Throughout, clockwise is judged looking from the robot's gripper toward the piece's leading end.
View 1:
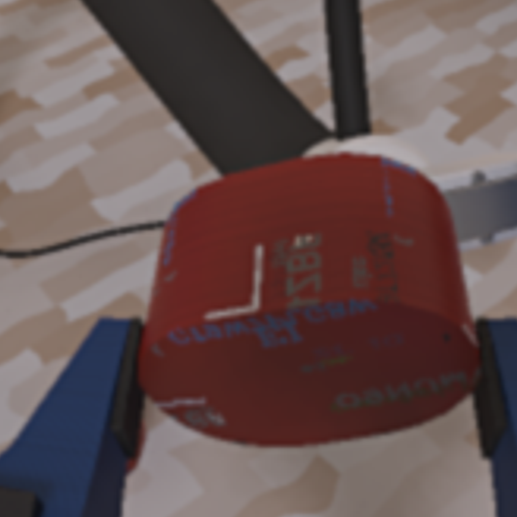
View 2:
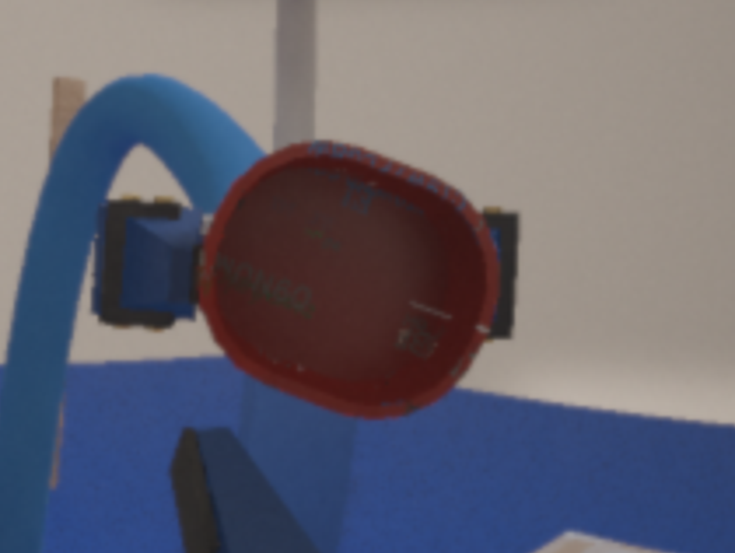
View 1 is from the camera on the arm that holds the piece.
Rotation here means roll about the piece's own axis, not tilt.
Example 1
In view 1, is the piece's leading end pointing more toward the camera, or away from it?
Away
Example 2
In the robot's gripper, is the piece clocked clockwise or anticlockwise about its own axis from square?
Anticlockwise
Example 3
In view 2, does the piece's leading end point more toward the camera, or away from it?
Toward
